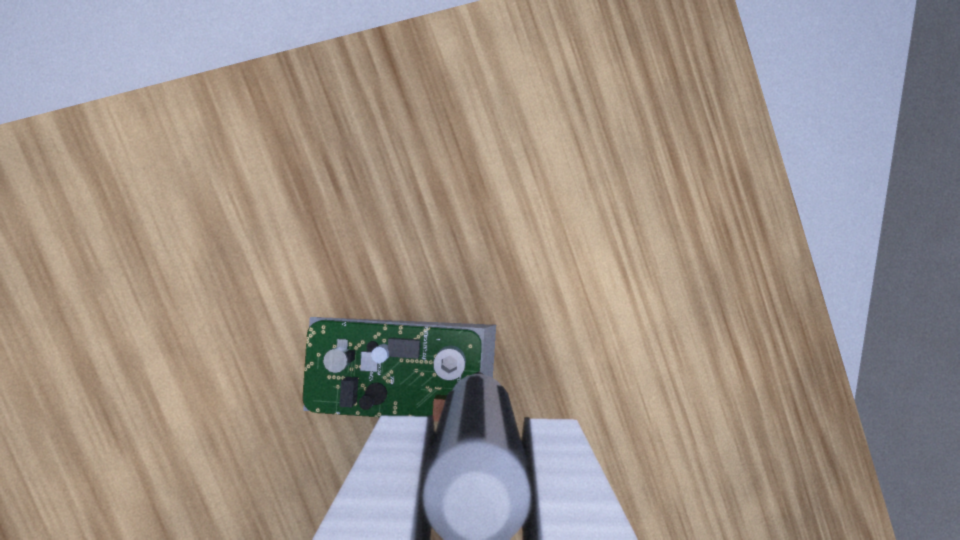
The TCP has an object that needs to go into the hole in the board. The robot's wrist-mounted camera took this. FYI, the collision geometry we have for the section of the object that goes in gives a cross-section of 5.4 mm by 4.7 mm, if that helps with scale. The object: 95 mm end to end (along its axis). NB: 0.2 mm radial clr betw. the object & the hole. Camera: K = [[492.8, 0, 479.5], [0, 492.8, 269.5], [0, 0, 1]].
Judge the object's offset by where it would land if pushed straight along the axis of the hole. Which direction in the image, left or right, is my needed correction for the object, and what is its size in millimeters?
Left, 10 mm

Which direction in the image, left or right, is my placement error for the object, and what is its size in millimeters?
Right, 10 mm

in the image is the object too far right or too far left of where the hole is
too far right

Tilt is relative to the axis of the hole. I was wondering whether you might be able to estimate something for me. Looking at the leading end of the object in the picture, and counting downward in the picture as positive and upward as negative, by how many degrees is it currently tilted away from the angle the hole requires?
+2°

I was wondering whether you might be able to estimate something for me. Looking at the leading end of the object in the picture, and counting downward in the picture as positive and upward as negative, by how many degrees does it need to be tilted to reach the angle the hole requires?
-2°

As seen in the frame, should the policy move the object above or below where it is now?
Above

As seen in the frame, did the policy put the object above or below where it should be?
Below

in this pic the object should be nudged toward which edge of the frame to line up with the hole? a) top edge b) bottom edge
a
